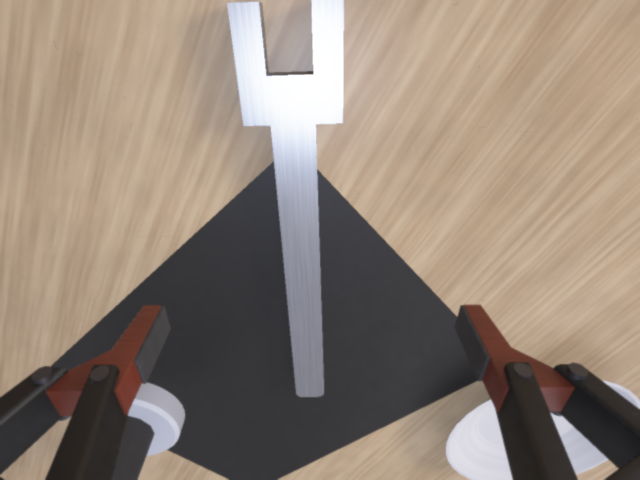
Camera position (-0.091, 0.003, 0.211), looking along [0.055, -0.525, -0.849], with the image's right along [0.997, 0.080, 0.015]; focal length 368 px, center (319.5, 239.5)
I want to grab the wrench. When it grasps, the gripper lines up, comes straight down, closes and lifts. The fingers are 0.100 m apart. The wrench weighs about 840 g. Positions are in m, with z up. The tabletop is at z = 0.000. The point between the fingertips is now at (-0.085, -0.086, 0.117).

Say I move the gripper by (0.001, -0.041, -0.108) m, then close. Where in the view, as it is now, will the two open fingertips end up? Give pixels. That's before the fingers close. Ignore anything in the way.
(233, 246) and (386, 246)

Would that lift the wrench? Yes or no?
Yes

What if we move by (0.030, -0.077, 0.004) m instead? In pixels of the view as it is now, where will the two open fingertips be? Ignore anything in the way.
(256, 453) and (478, 451)

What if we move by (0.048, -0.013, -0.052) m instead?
(306, 266) and (509, 266)

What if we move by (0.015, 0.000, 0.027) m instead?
(189, 386) and (538, 384)

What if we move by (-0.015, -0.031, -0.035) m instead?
(169, 311) and (383, 311)

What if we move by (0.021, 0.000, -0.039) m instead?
(248, 256) and (474, 255)

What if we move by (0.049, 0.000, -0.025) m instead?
(311, 279) and (552, 278)

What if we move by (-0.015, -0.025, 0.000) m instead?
(137, 365) and (401, 363)

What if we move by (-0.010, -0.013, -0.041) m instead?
(180, 274) and (399, 273)
